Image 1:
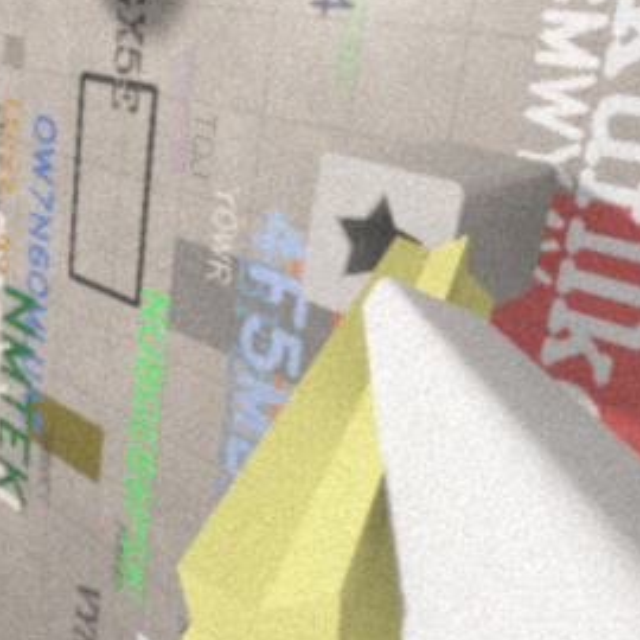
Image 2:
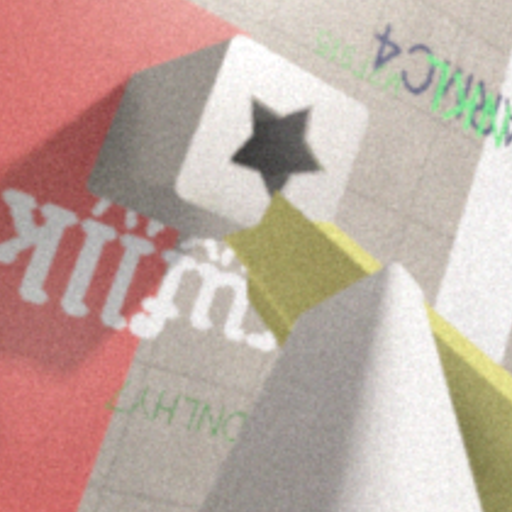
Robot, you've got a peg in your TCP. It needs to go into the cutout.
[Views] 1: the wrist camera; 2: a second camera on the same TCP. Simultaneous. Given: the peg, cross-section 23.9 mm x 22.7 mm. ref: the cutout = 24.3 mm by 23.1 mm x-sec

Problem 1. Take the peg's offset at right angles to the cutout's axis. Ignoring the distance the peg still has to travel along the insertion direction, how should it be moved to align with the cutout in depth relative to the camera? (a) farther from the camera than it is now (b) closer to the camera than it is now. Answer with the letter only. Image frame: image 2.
a
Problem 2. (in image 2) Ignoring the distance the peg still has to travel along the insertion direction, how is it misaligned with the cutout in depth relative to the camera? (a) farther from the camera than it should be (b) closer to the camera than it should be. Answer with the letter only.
b
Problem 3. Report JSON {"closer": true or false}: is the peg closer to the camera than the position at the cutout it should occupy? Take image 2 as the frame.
{"closer": true}
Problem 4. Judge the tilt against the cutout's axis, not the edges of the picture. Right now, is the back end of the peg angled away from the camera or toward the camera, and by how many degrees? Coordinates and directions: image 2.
Toward the camera, 10 degrees
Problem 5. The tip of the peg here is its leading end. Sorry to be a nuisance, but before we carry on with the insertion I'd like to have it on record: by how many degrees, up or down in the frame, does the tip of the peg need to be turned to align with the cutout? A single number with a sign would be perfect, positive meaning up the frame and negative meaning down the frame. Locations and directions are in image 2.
-16°
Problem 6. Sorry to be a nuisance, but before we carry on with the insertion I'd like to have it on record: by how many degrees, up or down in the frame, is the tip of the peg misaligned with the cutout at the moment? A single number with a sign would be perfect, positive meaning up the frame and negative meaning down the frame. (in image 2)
+16°
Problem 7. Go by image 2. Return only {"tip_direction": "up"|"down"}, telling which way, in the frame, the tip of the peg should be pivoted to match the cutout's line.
{"tip_direction": "down"}
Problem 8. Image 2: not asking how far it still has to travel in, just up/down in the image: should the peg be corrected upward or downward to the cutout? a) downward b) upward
b
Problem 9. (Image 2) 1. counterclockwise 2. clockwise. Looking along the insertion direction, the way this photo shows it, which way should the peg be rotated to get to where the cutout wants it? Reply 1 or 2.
1
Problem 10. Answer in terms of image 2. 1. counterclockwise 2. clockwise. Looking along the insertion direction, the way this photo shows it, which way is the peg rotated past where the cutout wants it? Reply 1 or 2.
2
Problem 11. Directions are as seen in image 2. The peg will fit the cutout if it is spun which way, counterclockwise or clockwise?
counterclockwise
